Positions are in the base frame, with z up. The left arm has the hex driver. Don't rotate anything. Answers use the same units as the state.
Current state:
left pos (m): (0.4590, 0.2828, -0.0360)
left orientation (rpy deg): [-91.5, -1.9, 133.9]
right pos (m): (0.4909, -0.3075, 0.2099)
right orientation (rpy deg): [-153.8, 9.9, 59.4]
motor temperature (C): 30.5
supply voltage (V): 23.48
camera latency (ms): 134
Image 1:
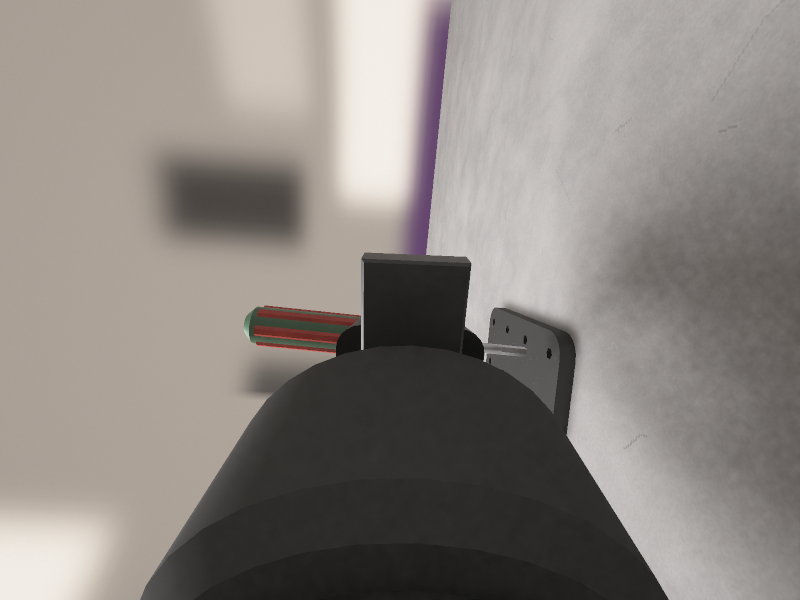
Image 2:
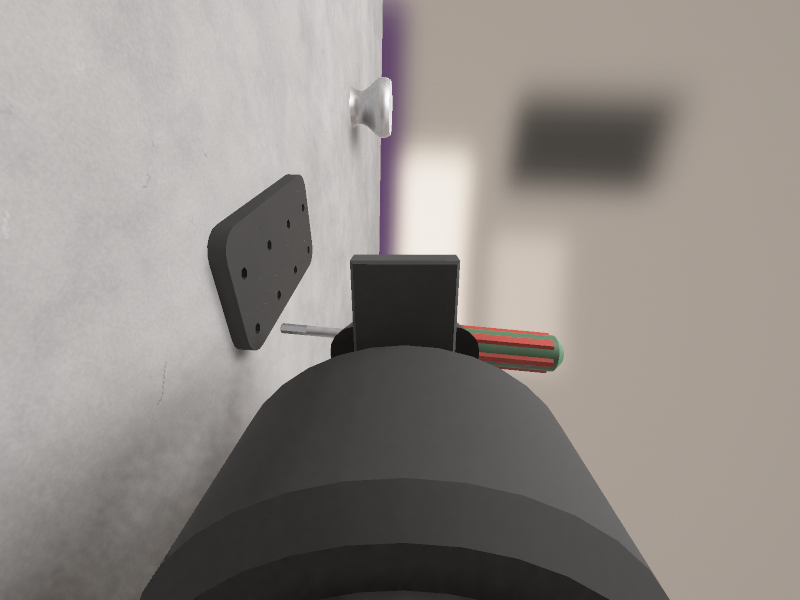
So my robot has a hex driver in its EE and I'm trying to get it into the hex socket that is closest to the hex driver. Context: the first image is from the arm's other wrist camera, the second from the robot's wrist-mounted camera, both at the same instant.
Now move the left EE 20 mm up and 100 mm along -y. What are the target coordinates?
(0.4590, 0.1828, -0.0160)
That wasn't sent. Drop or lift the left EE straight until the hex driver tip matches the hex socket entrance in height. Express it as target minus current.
(0.0000, 0.0000, -0.0092)
